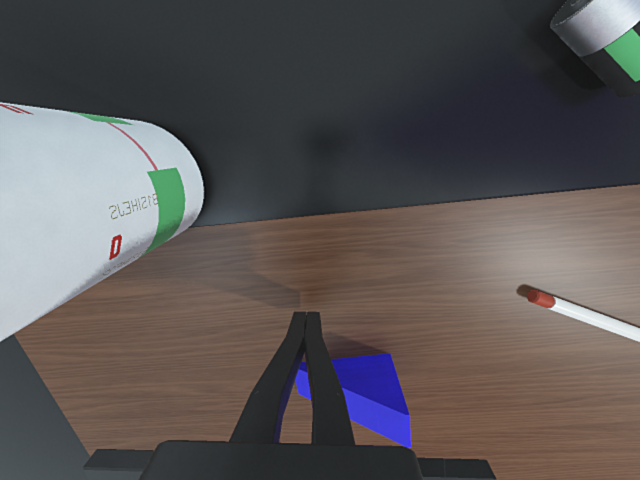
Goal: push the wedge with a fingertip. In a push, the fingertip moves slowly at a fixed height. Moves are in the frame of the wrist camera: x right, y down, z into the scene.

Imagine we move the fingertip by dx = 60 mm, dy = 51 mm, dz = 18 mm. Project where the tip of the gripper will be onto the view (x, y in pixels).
(392, 383)

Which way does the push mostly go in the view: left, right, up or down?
right

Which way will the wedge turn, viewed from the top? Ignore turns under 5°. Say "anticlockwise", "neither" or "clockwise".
clockwise
